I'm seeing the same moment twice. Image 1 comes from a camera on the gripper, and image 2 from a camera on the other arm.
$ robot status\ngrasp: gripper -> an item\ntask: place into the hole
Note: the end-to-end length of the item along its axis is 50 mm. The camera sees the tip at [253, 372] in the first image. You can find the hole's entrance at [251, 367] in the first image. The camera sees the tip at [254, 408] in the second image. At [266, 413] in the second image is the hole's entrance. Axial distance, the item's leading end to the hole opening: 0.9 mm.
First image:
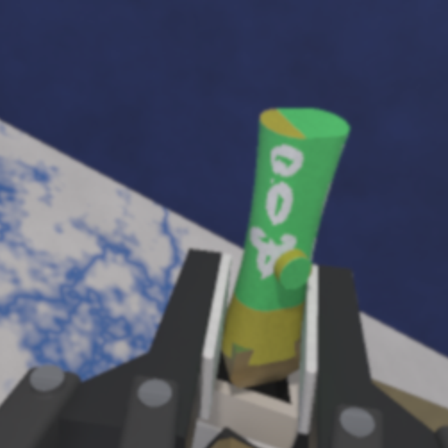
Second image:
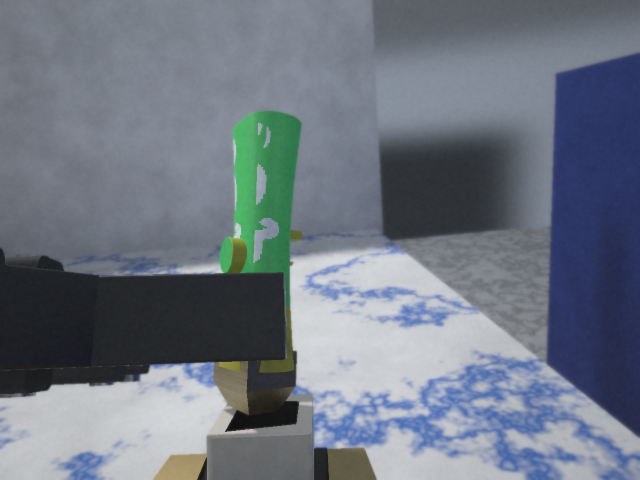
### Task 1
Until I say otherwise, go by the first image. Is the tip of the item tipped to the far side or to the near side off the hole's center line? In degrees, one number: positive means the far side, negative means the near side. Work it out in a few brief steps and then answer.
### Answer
Tip at [253, 372]
30 mm back along its center line: [283, 227]
If it were straight, that would be at [301, 238]
The difference has a component of 4.3 px to the far side
At about 3.38 px/mm, that's 4.3 / 3.38 = 1.3 mm
Its back end leans asin(1.3 / 30) = 2° that way, so its tip points to the near side
Final answer: -2
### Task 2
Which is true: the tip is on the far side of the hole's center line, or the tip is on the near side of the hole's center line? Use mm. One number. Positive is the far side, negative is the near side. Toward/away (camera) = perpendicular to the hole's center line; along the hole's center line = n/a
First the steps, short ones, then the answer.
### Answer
The first image: tip at [253, 372], hole at [251, 367]
The second image: tip at [254, 408], hole at [266, 413]
Let g be the gap along the axis, d the offset away from the first image's camera, and s the offset to the right in the first image
s ≈ 0.6 mm
In the first image it looks -0.6 mm out along the axis: 0.73 g + 0.68 d = -0.6
In the second image it looks -2.0 mm across the axis (right is positive): 0.97 d - 0.26 s = -2.0
Solving: g = 0.9 mm, d = -1.9 mm
Final answer: -1.9
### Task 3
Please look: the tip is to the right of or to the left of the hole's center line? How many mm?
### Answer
Right, 0.6 mm
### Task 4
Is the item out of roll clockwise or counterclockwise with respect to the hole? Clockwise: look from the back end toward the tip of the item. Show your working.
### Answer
Across its tip, its midline runs from [231, 376] to [274, 367]
Matched to the hole, that would run from [230, 366] to [276, 377]
So it's rolled about 32° counterclockwise
Final answer: Counterclockwise
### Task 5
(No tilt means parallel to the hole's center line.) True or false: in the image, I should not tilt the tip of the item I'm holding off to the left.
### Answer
False
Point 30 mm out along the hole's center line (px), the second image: [261, 235]
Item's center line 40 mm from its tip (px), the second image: [264, 178]
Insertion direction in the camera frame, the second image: [0.04, 1.00, -0.05]
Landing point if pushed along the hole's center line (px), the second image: [254, 414]
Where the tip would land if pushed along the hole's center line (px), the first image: [252, 375]
